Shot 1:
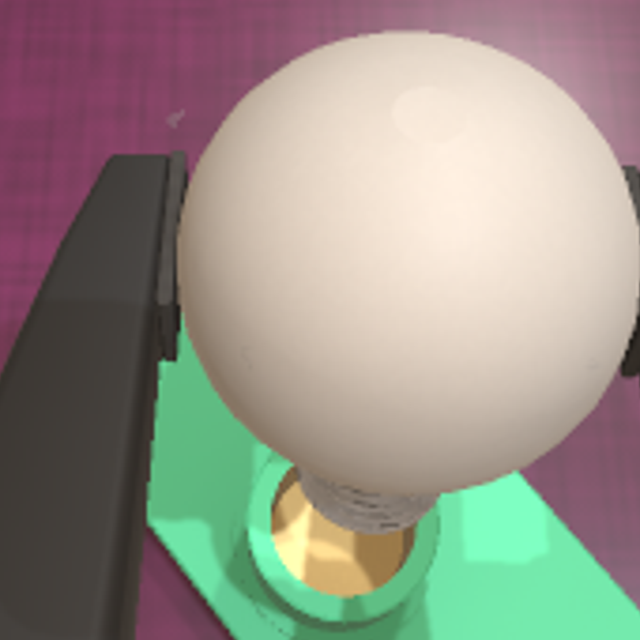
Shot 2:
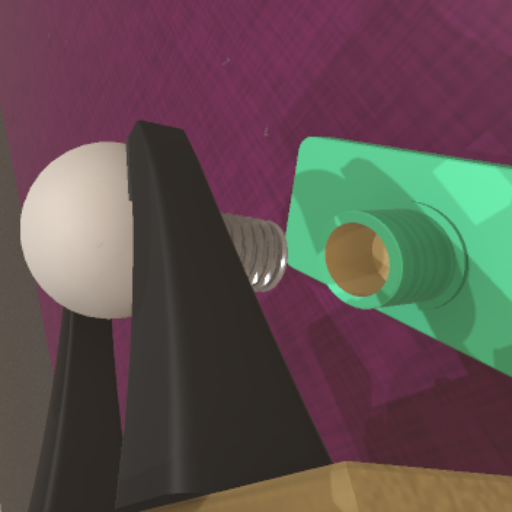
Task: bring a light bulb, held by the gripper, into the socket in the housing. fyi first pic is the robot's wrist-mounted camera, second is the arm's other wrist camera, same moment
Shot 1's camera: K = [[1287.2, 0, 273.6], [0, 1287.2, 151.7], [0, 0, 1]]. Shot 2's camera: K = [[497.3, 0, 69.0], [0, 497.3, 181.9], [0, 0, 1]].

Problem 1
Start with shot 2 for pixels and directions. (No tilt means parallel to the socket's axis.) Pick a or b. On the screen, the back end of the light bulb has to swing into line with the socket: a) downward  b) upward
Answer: a
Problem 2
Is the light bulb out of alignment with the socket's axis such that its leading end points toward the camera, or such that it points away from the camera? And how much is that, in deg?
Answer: Toward, 6 degrees
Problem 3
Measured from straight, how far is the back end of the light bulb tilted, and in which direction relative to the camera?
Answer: 6°, away from the camera
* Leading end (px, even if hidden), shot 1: (370, 462)
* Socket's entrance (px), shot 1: (343, 519)
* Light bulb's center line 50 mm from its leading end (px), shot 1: (418, 181)
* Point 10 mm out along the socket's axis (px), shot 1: (348, 506)
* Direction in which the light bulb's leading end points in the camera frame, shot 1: [-0.01, 0.62, 0.78]
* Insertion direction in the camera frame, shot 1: [-0.01, 0.41, 0.91]
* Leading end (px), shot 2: (266, 256)
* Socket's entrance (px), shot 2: (355, 259)
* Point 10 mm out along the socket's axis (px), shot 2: (324, 261)
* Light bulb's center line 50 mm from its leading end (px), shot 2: (59, 220)
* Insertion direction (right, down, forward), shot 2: [0.94, -0.01, 0.33]
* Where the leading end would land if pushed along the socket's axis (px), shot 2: (354, 250)
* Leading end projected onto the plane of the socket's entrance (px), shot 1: (353, 503)
